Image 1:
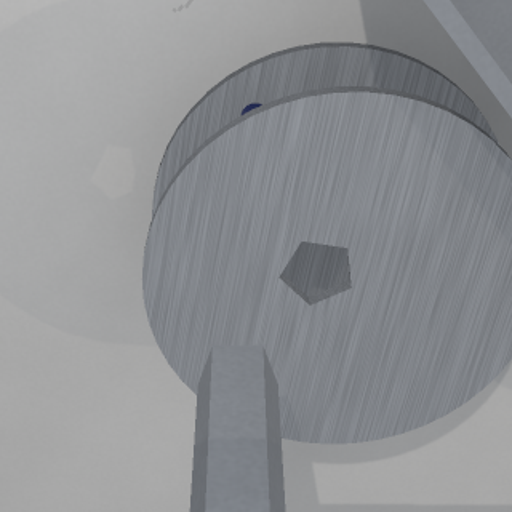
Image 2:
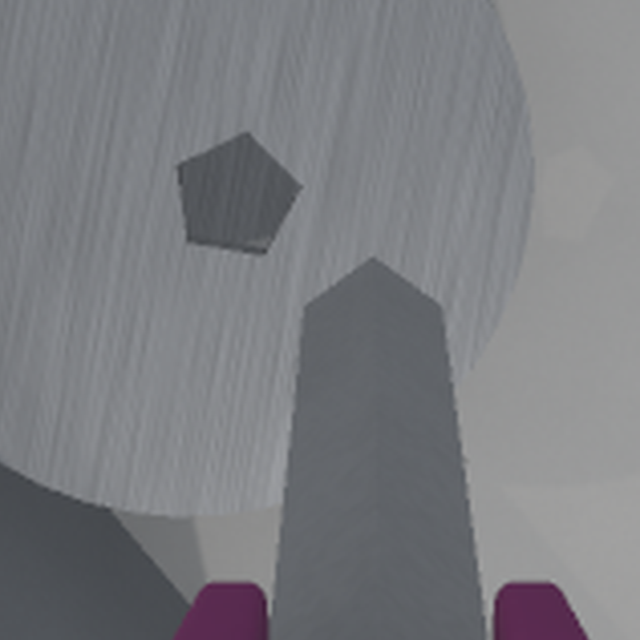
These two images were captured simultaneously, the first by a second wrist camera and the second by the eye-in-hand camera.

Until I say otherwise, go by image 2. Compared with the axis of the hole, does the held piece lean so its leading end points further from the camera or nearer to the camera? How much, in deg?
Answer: Nearer, 0.1 degrees
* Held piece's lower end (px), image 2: (373, 326)
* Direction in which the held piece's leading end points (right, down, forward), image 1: [-0.03, -0.45, 0.89]
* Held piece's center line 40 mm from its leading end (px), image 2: (377, 595)
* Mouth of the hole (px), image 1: (317, 272)
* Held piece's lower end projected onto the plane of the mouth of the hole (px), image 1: (236, 261)
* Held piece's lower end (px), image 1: (237, 372)
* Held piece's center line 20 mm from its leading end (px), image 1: (237, 482)
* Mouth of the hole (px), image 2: (235, 196)
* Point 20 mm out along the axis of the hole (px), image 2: (214, 262)
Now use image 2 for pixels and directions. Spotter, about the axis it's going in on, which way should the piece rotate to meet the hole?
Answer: Clockwise
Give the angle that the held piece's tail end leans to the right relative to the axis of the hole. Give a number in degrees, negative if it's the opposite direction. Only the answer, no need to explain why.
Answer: +0.6
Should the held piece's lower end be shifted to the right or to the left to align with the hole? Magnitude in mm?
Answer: Left, 12.7 mm
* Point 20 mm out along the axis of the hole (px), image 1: (330, 346)
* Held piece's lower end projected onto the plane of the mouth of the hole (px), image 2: (374, 220)
